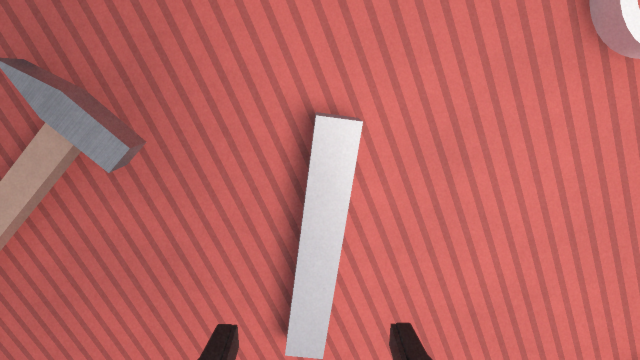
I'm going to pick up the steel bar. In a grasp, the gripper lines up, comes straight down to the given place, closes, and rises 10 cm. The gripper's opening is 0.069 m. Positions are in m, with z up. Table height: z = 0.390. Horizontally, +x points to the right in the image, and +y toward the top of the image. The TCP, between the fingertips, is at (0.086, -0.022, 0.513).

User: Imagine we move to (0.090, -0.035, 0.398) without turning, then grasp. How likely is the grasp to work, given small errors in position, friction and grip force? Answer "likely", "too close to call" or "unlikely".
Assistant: likely
